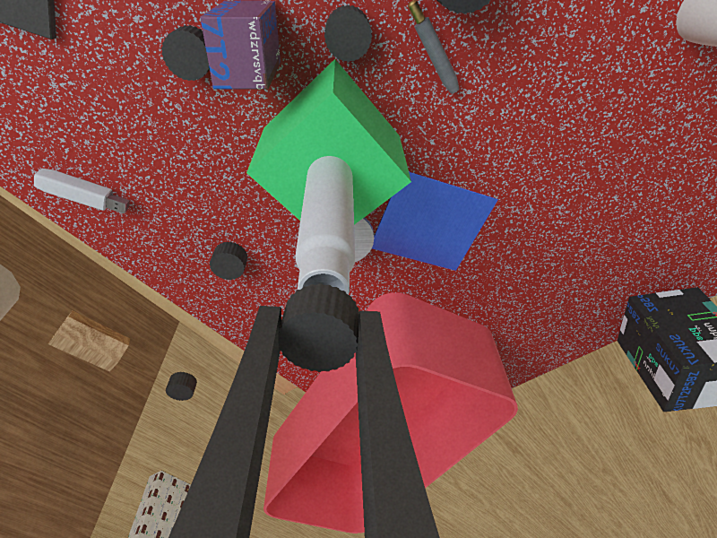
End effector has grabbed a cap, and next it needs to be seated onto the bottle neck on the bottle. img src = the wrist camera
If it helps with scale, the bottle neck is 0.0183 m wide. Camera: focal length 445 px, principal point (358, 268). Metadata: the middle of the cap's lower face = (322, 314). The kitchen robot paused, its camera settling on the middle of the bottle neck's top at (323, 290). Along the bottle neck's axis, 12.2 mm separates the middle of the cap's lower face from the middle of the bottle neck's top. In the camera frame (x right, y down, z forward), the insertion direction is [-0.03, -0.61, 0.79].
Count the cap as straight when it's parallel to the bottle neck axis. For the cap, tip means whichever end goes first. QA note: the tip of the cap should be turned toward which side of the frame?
Left

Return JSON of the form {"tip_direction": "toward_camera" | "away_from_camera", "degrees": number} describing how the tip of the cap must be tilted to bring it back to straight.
{"tip_direction": "toward_camera", "degrees": 3}

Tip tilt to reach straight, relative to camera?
3° toward the camera.

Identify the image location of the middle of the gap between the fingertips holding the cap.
(319, 327)

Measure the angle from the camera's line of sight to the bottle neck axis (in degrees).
41°

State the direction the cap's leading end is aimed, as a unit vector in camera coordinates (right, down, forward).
[0.05, -0.56, 0.83]

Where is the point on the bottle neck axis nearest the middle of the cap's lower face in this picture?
(322, 314)

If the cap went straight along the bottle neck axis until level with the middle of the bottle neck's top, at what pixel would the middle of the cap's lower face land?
(323, 290)
